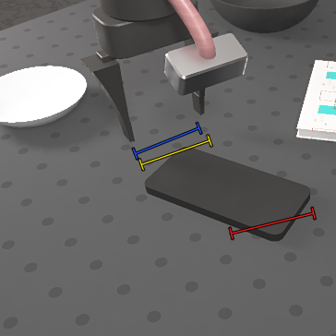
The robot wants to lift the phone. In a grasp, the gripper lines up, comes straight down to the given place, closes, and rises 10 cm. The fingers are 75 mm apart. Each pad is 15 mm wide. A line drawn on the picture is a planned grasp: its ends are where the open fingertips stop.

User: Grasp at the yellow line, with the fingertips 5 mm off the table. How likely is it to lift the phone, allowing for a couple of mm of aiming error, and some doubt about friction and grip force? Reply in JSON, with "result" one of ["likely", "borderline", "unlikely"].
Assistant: {"result": "unlikely"}
